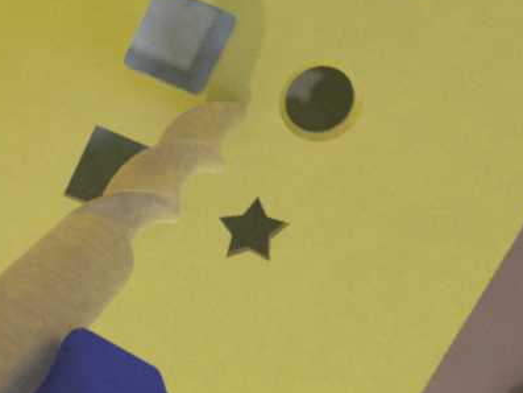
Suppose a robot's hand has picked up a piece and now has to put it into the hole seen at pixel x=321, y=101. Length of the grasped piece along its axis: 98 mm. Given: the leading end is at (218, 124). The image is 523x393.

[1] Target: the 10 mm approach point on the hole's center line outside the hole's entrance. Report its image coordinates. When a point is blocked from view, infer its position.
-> (339, 123)

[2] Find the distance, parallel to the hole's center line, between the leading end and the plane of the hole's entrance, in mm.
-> 1.3 mm

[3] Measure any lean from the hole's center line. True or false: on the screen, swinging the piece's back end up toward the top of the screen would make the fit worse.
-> True

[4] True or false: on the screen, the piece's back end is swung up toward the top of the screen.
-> True

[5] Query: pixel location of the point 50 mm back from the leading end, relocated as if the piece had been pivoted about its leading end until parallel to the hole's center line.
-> (300, 275)

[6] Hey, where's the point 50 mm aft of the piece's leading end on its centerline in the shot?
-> (103, 241)

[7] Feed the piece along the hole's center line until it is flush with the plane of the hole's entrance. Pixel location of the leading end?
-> (216, 121)

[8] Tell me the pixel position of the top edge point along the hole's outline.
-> (324, 67)

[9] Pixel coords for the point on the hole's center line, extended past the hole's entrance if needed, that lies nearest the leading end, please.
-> (323, 104)

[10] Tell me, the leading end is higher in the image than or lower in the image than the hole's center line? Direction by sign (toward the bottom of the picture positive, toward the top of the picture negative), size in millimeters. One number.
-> 2.8

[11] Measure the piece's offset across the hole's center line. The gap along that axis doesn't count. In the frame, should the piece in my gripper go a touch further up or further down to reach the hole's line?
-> up

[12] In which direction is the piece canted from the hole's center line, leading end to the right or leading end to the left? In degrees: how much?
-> right, 21.0°

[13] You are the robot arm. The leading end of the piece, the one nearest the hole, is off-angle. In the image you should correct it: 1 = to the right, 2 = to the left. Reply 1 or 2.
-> 2
